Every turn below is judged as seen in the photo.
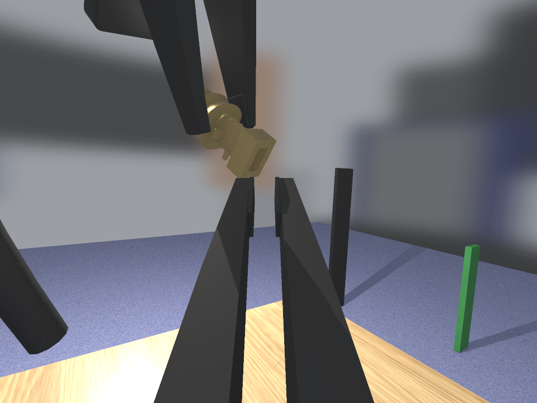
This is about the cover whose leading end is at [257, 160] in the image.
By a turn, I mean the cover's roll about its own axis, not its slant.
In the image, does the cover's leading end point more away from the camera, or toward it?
Toward
